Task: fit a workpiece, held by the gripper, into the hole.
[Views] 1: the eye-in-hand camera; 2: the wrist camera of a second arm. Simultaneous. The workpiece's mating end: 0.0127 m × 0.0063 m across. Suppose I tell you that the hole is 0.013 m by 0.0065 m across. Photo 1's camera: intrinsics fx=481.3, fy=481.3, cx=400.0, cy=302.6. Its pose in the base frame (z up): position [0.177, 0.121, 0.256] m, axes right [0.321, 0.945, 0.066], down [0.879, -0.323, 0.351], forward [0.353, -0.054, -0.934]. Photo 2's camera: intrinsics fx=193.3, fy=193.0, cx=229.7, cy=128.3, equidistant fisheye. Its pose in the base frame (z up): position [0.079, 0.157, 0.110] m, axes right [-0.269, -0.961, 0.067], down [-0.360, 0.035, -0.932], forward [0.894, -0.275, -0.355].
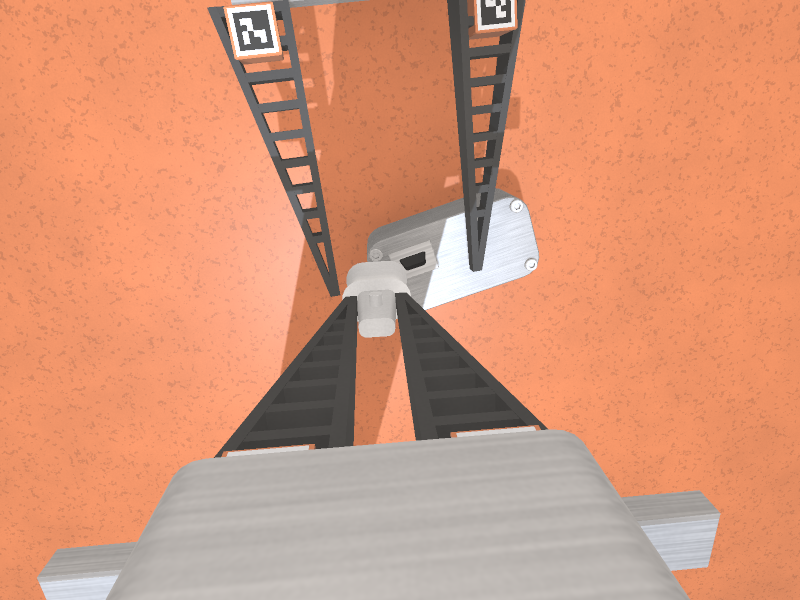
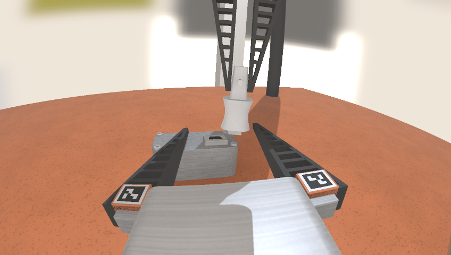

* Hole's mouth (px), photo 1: (414, 261)
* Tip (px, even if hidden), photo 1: (376, 276)
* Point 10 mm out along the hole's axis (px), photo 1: (416, 267)
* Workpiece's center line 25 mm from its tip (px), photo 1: (376, 293)
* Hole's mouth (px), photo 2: (215, 137)
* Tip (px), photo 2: (234, 133)
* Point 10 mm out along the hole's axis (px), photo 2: (215, 127)
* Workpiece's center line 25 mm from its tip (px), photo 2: (237, 108)
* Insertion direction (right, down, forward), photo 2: [-0.07, 0.93, 0.36]
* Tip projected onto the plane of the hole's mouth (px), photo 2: (234, 136)
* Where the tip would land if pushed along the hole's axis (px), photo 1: (376, 274)
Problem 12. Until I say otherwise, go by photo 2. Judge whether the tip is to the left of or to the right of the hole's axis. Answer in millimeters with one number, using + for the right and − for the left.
18.1
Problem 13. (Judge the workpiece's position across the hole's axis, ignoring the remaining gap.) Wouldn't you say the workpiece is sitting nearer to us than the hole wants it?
No
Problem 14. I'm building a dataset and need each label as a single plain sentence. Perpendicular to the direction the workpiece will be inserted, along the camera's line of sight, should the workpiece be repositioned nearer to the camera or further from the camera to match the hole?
It should be repositioned nearer to the camera.
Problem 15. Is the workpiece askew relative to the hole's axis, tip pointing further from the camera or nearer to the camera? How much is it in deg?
Further, 1°
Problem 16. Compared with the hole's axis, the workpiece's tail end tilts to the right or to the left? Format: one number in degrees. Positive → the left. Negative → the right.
-1
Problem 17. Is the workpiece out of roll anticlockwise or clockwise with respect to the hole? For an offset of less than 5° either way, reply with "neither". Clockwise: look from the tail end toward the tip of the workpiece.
Clockwise
